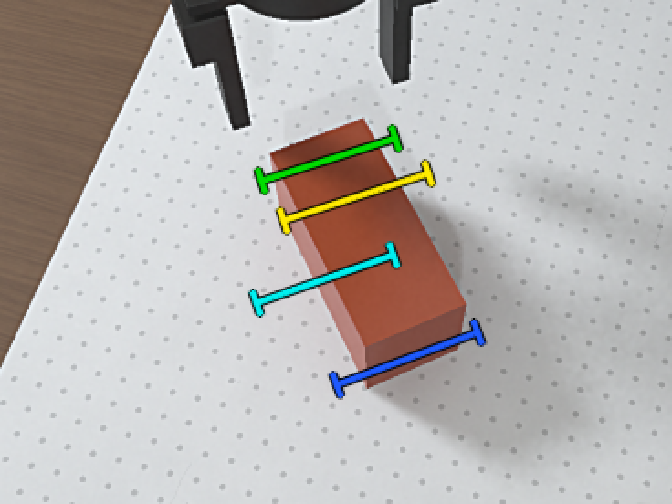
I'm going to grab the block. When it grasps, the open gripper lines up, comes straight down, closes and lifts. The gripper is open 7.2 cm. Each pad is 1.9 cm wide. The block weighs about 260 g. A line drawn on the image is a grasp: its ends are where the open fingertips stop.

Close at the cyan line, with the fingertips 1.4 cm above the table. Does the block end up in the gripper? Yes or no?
No
